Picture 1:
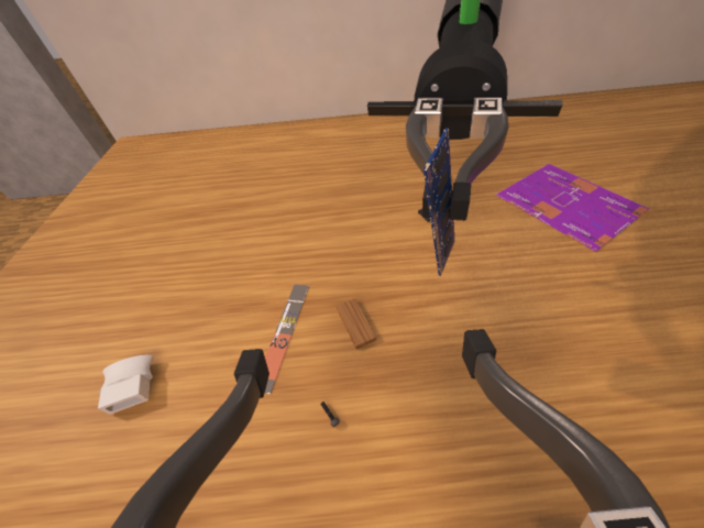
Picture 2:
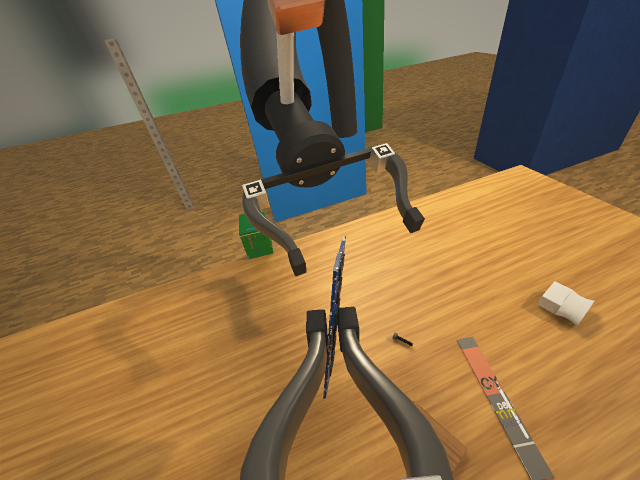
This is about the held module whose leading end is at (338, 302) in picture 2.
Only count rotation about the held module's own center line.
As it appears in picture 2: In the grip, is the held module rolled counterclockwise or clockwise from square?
Clockwise

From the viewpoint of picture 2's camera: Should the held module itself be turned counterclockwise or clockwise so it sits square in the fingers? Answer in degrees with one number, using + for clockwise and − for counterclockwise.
-7
